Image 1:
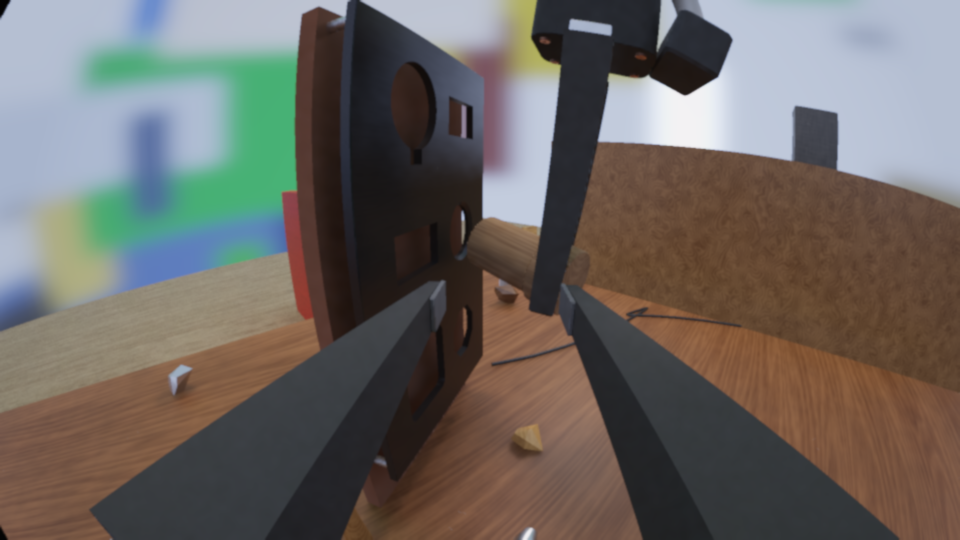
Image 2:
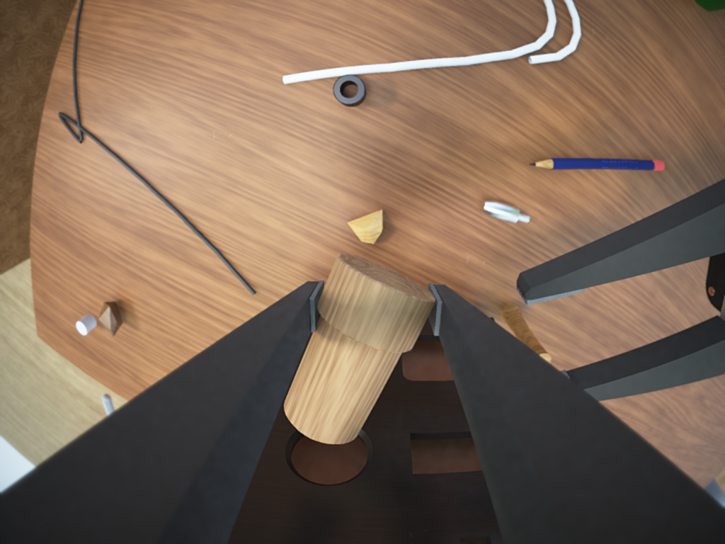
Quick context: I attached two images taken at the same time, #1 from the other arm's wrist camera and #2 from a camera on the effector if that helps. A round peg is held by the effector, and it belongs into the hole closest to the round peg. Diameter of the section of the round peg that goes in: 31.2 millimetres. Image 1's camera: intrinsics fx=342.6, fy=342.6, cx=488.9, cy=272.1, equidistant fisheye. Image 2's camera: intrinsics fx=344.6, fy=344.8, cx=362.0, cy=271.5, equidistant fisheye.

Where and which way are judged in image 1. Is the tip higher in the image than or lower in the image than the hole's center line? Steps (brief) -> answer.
Tip at x=483, y=240, hole at x=462, y=230
Gap along the axis ≈ 12.2 mm
Pushed straight in, it lands at x=464, y=238
Its miss has a component of 8.0 px toward the bottom of the picture
Scale that way ≈ 1.65 px/mm
Offset = 8.0 / 1.65 = 4.8 mm
=> Lower
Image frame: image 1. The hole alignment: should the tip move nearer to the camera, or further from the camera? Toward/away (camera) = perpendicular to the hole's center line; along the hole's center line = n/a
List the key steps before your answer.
Image 1: tip at x=483, y=240, hole at x=462, y=230
Image 2: tip at x=320, y=419, hole at x=328, y=449
Let g be the gap along the axis, d the offset away from image 1's camera, and s the offset downward in image 1
s ≈ 4.8 mm
In image 1 it looks 12.9 mm out along the axis: 0.93 g + 0.37 d = 12.9
In image 2 it looks -2.2 mm across the axis (right is positive): -0.92 d + 0.4 s = -2.2
Solving: g = 12.1 mm, d = 4.5 mm
=> Nearer
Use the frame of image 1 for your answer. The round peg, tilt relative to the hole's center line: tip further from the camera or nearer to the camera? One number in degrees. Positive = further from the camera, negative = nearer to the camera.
20
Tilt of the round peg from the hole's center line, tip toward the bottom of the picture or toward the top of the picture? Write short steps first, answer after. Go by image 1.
Tip at x=483, y=240
50 mm back along its center line: x=552, y=274
If it were straight, that would be at x=566, y=247
The difference has a component of 26.6 px toward the bottom of the picture
At about 1.83 px/mm, that's 26.6 / 1.83 = 14.5 mm
Its tail end leans asin(14.5 / 50) = 17° that way, so its tip points toward the top of the picture
=> Up
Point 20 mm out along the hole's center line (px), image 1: x=494, y=232
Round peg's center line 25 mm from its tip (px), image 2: x=344, y=369
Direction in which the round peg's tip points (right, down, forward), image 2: [-0.40, 0.90, 0.17]
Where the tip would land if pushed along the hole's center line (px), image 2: x=322, y=438
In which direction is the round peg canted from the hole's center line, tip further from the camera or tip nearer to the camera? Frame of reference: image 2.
Nearer
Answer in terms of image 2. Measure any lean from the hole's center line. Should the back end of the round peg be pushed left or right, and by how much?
Left, 25°
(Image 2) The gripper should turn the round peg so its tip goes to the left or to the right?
So the tip goes to the right.
